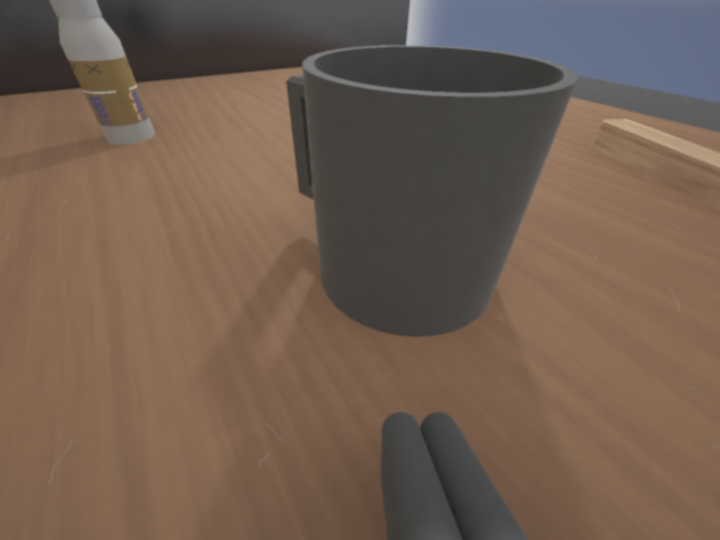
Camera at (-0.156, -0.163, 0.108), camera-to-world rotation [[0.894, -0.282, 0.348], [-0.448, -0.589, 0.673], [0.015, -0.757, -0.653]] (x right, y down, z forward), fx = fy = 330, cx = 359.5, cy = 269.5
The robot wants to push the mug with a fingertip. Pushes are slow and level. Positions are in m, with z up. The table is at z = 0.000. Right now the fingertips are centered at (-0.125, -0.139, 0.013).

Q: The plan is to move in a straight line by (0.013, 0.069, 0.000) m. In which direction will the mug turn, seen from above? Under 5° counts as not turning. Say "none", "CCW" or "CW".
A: CW
